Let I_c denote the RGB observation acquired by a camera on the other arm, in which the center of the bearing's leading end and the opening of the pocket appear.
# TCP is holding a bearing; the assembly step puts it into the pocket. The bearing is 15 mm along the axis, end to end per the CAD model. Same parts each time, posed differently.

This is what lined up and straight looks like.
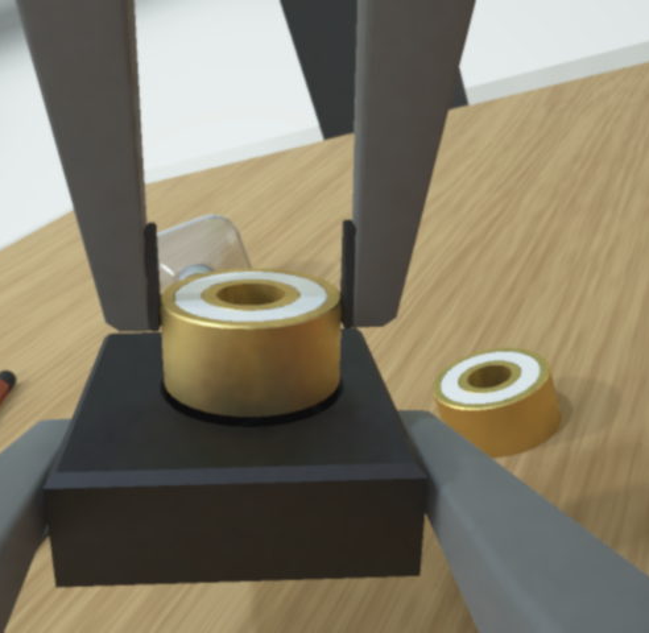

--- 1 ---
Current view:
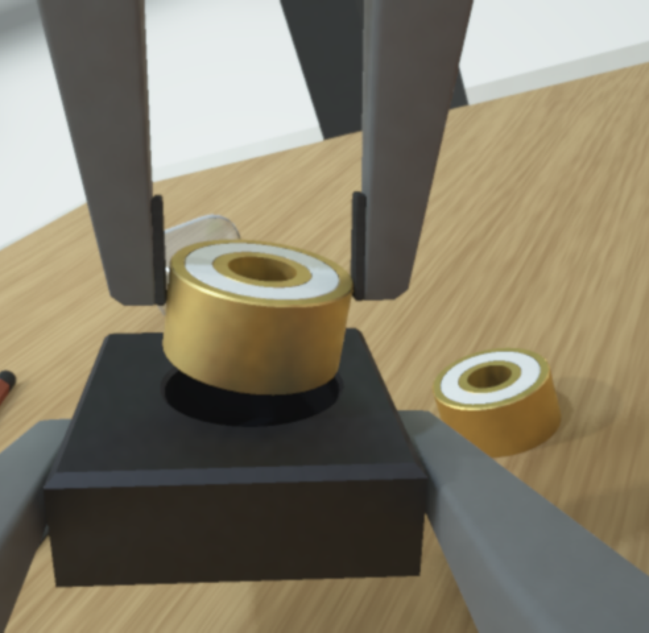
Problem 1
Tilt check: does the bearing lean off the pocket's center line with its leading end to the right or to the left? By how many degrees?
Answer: 8 degrees left
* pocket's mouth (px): (251, 382)
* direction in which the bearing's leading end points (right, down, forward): [-0.12, 0.91, 0.40]

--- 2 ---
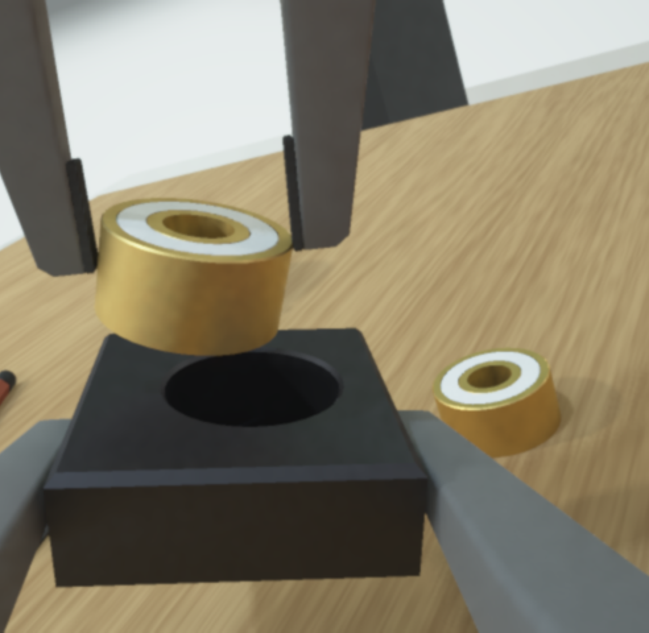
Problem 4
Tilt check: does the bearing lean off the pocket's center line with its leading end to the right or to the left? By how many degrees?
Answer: 9 degrees left
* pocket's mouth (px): (251, 382)
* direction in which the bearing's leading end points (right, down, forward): [-0.15, 0.90, 0.40]

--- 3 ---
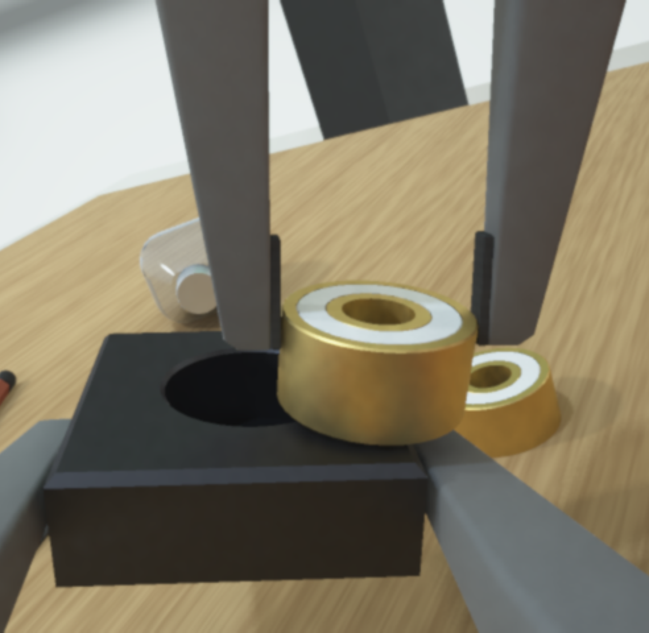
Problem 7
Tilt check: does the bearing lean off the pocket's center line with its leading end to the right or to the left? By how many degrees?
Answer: 3 degrees left
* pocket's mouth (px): (251, 382)
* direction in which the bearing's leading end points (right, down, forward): [-0.03, 0.93, 0.37]

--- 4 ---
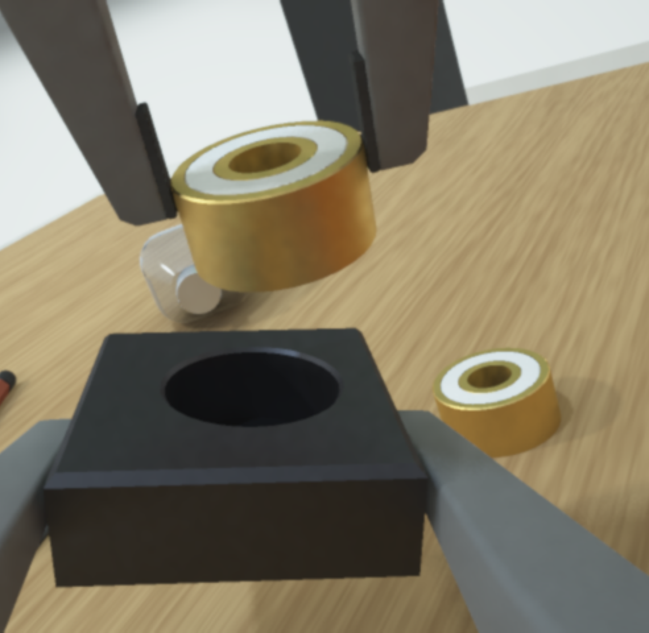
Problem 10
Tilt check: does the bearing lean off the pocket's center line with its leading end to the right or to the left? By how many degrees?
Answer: 12 degrees right
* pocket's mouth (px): (251, 382)
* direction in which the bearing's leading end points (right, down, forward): [0.22, 0.83, 0.52]

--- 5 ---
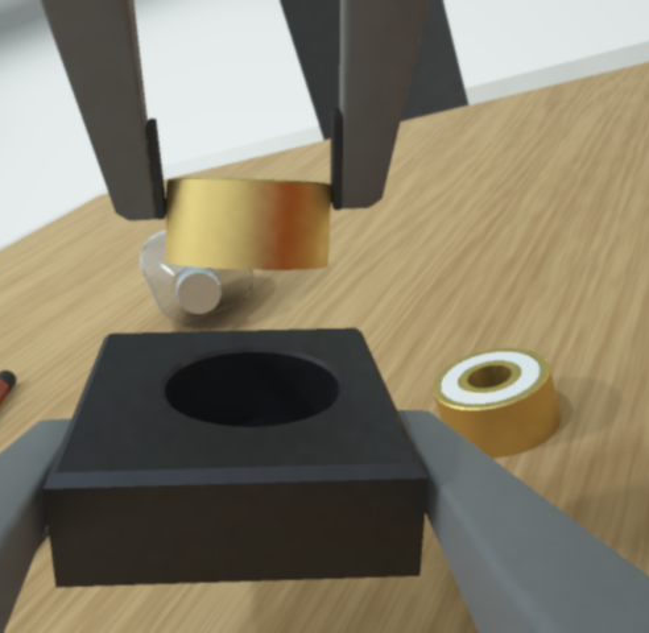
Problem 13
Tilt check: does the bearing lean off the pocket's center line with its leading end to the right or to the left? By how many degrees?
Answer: 2 degrees left
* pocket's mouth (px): (251, 382)
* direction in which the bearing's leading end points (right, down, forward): [-0.03, 0.99, 0.14]

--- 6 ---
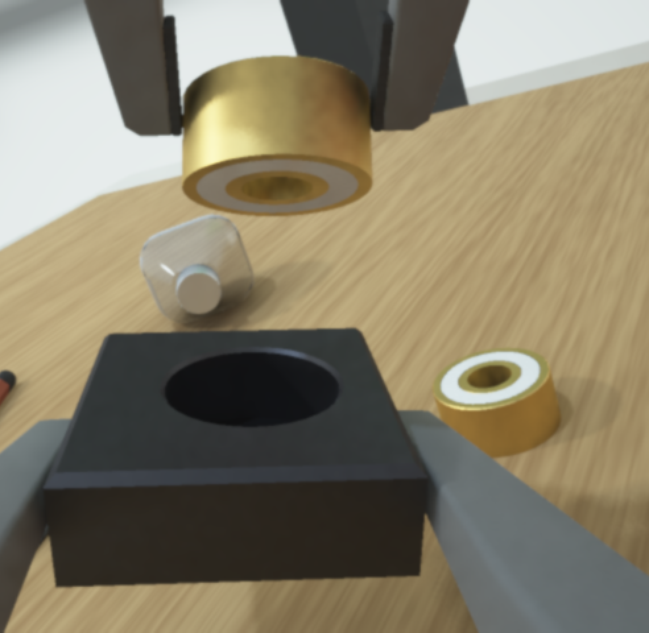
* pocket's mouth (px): (251, 382)
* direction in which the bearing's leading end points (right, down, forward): [0.01, 0.99, -0.16]

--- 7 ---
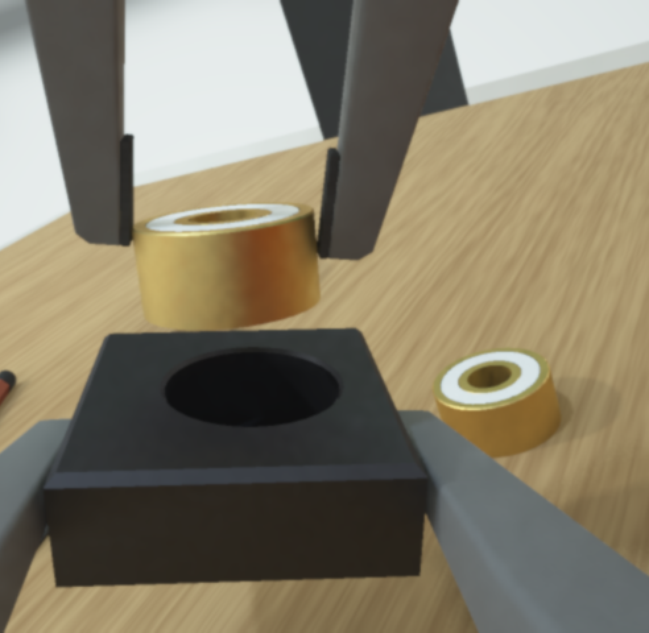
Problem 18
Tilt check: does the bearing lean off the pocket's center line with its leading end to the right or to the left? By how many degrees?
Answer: 5 degrees right
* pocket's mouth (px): (251, 382)
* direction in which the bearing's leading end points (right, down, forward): [0.10, 0.96, 0.27]
